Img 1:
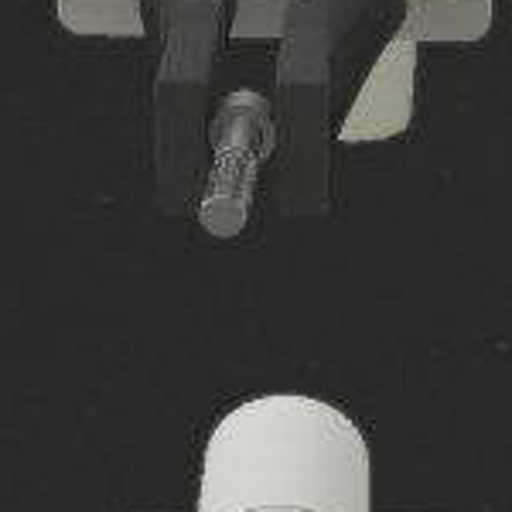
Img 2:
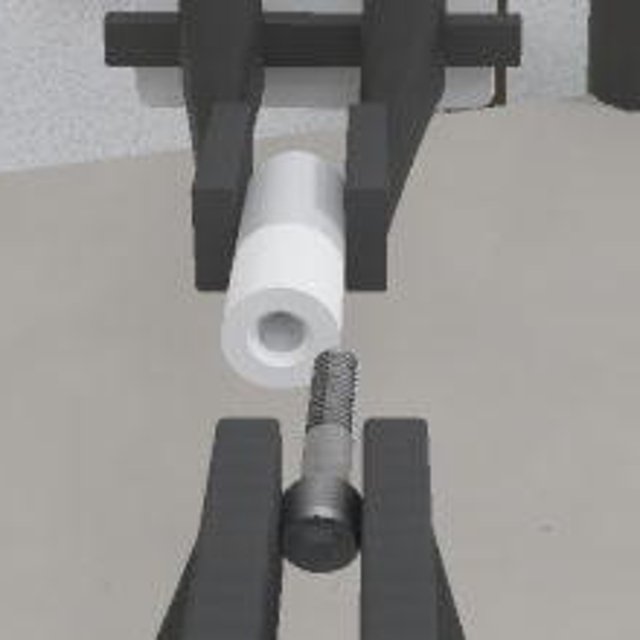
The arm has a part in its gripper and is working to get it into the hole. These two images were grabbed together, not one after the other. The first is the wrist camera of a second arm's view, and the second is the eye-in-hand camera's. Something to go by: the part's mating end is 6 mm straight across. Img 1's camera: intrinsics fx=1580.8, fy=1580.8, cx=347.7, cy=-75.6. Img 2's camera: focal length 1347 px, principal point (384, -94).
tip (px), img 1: (222, 216)
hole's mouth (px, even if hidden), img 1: (287, 464)
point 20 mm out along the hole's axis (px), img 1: (294, 358)
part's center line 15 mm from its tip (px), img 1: (235, 163)
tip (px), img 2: (336, 365)
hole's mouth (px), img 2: (280, 338)
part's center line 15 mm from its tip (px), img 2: (327, 450)
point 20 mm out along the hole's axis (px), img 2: (270, 429)
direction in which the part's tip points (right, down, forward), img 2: [0.03, -0.34, 0.94]
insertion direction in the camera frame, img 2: [0.00, -0.31, 0.95]
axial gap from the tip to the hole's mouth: 27 mm
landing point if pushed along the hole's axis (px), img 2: (341, 248)
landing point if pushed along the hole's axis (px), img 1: (201, 342)
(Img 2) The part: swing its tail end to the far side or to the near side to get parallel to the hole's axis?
near side
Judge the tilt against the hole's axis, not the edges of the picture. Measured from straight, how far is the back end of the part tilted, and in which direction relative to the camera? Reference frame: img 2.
2°, away from the camera
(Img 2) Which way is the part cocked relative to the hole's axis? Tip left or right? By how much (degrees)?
2° right
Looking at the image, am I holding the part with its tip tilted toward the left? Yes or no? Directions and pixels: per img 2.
No
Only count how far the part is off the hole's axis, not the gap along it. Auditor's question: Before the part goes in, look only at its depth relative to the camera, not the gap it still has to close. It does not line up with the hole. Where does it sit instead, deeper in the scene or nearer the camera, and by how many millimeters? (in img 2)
Nearer the camera, 16 mm
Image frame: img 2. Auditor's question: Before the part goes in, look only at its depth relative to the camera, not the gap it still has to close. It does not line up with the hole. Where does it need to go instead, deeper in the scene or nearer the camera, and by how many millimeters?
Deeper in the scene, 16 mm
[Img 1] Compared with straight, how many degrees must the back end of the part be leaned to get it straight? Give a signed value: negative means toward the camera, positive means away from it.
-2°
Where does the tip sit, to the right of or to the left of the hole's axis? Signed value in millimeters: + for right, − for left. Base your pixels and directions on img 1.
-11
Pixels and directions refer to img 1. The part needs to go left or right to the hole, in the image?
Right
